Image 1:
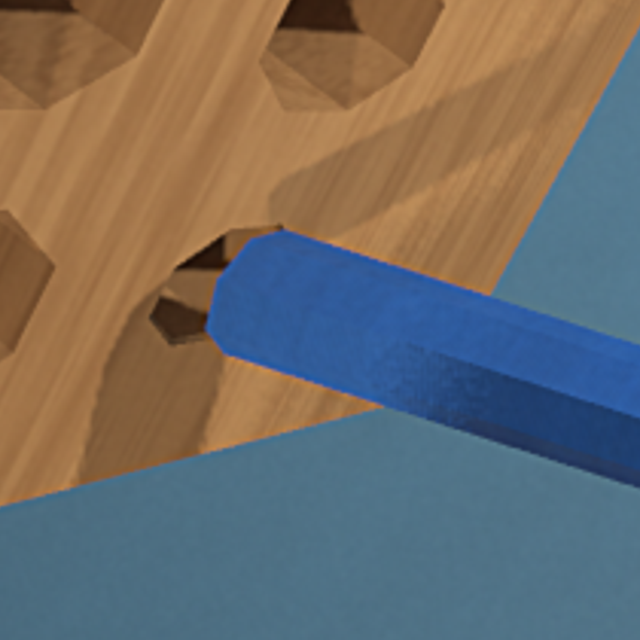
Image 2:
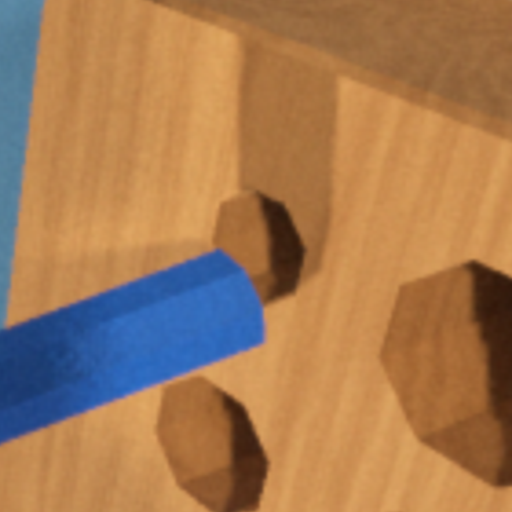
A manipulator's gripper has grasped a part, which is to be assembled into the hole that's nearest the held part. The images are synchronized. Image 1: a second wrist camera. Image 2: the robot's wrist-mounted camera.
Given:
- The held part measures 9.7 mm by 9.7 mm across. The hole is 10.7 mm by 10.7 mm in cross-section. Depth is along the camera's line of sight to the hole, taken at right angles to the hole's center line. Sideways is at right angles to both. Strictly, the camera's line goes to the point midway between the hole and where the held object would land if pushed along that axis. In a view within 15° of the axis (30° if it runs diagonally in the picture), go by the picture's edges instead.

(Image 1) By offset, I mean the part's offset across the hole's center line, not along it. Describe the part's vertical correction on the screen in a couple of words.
Move it down

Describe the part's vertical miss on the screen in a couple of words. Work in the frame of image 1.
Too far up

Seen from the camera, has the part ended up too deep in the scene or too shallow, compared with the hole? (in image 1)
Too shallow

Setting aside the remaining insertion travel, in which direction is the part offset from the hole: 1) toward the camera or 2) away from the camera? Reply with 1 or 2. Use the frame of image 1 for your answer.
1

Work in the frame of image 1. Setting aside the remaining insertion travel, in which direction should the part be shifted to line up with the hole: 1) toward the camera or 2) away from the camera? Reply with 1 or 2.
2

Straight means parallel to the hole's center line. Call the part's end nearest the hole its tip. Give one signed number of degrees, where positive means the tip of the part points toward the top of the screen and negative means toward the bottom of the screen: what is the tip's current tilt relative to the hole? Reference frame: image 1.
-19

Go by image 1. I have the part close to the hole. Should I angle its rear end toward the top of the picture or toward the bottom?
Bottom

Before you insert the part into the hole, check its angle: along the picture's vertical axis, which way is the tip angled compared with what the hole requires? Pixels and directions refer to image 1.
Down
